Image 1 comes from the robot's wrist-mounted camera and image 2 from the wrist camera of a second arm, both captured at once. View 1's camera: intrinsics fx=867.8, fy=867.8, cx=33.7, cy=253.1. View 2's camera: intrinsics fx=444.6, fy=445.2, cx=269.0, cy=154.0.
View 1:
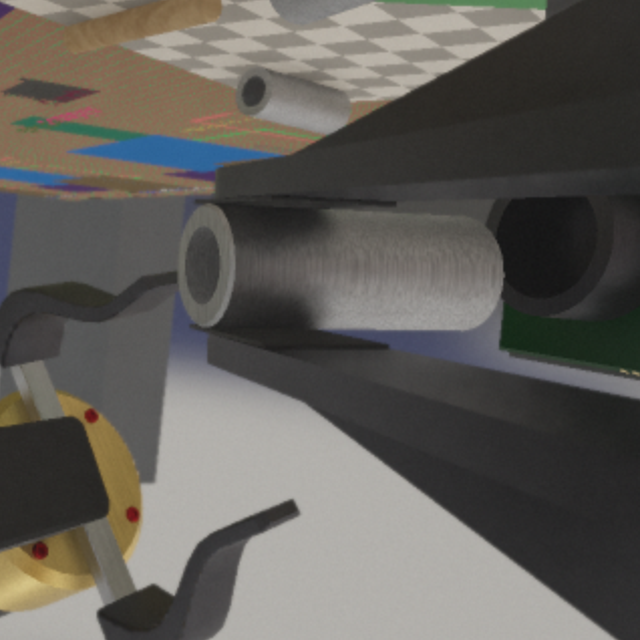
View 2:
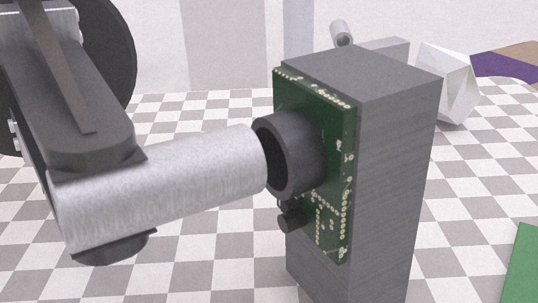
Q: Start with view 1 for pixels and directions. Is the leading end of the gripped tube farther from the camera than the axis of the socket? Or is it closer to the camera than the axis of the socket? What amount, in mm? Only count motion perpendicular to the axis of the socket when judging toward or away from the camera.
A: Farther, 6 mm
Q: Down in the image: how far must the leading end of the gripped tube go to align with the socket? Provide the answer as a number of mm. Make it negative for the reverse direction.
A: -8
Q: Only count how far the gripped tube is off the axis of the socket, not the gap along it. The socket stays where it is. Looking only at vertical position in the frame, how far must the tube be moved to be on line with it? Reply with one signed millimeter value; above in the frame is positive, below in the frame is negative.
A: +8 mm
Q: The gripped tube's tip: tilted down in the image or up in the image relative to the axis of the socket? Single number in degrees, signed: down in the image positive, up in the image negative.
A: -4
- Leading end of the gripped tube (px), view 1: [459, 273]
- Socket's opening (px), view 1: [542, 238]
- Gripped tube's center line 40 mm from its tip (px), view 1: [252, 266]
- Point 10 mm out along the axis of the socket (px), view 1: [495, 232]
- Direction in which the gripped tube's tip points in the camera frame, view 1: [0.97, 0.03, 0.26]
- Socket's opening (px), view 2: [270, 159]
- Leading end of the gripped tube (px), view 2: [248, 158]
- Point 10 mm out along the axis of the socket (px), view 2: [240, 169]
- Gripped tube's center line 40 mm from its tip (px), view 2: [98, 200]
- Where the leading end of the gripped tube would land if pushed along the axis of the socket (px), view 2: [280, 147]
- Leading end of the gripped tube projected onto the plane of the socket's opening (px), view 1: [507, 278]
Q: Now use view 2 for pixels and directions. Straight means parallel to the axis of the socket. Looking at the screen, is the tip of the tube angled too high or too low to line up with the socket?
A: Too low
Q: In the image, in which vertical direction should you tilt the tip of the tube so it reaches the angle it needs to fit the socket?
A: Up
